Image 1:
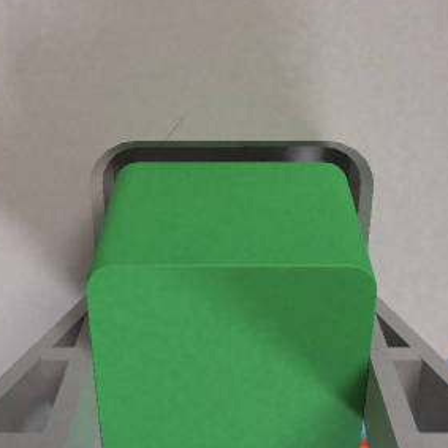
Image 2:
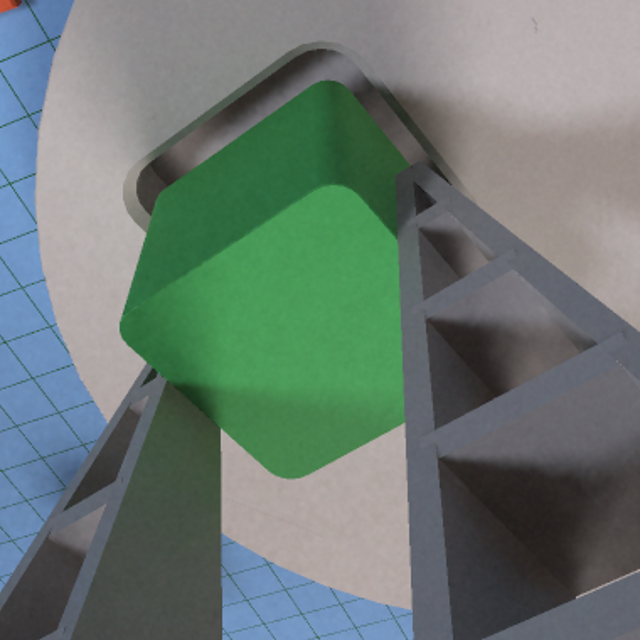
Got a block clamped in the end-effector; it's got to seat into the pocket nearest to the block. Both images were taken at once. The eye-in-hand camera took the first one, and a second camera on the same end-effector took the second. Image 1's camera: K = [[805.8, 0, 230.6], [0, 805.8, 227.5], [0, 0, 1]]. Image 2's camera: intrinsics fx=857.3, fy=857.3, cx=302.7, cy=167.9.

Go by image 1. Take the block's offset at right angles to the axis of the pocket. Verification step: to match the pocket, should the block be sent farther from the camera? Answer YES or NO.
YES
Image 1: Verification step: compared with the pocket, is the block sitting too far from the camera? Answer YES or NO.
NO
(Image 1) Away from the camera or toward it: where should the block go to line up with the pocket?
Away from it
